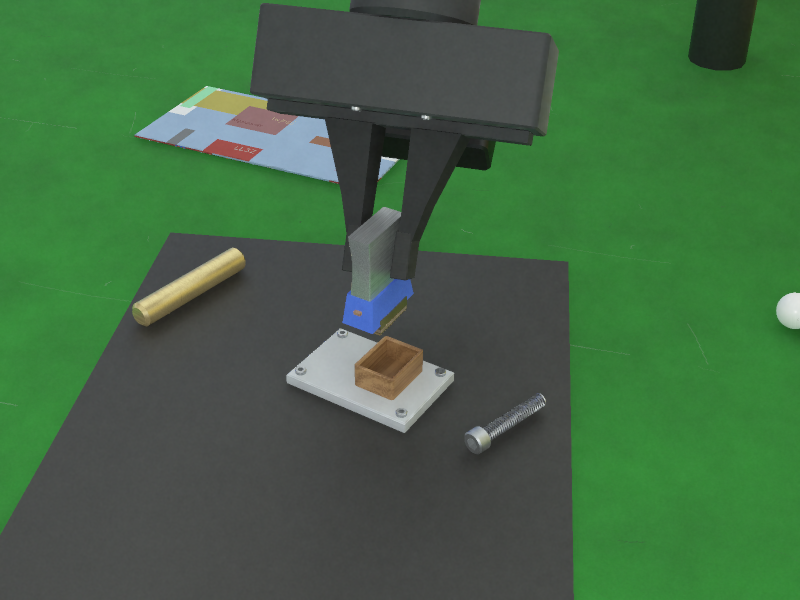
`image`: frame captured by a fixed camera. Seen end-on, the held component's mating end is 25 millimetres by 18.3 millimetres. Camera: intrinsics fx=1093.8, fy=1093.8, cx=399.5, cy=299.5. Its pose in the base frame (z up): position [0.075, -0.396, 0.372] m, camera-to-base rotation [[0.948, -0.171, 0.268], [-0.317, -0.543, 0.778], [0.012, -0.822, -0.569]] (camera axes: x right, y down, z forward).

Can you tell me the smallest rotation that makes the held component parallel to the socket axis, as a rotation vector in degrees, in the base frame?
[-1, 2, 0]

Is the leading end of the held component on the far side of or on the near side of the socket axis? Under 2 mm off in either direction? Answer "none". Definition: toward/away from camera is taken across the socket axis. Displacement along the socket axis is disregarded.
none

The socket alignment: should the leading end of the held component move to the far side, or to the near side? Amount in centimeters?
0.08 cm to the far side

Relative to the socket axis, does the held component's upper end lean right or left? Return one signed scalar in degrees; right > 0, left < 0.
-1.4

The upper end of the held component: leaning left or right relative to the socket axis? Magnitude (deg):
1.4° left

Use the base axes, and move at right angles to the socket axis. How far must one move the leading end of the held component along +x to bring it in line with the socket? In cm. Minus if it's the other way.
+0.52

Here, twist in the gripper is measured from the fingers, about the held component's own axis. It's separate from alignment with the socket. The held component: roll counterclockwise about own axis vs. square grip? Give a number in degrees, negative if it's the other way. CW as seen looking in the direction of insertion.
-16.8

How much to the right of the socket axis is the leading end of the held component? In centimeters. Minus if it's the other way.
-0.52

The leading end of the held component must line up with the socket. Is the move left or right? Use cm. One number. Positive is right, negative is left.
+0.52

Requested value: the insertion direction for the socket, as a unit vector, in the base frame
[0.00, 0.00, -1.00]

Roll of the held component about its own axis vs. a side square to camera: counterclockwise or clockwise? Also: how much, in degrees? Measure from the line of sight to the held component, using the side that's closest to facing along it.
33.6° clockwise

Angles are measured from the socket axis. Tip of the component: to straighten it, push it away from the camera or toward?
Toward

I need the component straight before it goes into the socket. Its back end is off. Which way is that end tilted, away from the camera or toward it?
Toward the camera.
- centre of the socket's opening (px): (389, 357)
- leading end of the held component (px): (379, 327)
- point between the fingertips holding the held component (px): (378, 274)
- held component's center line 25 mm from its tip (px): (378, 287)
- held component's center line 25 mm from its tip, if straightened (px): (379, 286)
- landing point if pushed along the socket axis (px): (379, 358)
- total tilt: 2.4°
